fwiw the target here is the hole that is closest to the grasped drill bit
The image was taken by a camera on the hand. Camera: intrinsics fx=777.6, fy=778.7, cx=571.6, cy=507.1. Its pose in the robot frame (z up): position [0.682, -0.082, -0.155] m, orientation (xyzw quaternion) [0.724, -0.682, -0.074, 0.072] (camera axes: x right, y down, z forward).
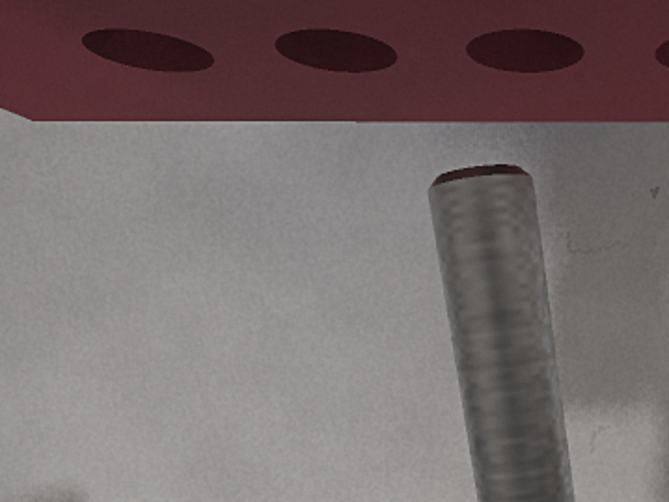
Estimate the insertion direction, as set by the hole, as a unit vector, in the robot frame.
[1.00, 0.06, 0.00]

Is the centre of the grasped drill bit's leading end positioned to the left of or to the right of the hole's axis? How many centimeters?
left, 0.33 cm

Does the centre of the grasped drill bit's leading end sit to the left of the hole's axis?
yes

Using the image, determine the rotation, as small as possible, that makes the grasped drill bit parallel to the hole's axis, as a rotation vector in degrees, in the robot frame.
[0, 3, -7]

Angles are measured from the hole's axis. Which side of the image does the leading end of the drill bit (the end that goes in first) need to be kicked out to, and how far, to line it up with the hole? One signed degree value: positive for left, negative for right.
-8°

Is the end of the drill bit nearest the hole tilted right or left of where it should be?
left

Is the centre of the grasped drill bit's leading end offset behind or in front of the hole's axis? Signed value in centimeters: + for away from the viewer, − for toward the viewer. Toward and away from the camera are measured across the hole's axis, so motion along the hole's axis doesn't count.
+0.04

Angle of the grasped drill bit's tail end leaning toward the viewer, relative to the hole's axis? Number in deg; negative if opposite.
-2

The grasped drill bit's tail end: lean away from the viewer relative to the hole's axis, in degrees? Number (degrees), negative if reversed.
+2

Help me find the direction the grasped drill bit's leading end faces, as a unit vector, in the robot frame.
[0.98, 0.19, 0.05]

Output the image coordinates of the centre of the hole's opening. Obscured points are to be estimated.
(525, 52)

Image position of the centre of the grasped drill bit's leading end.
(478, 173)

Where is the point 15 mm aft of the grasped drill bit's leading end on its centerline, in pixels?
(509, 386)

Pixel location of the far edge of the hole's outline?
(524, 72)

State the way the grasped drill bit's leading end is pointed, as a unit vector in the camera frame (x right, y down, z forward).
[-0.13, -0.96, -0.25]

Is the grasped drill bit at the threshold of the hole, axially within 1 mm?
no

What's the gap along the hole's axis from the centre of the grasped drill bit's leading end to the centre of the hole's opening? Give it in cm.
0.77 cm

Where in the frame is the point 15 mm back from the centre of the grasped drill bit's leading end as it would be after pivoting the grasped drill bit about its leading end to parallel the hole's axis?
(483, 389)

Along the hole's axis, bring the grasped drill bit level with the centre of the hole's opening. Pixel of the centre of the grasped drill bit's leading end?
(476, 53)
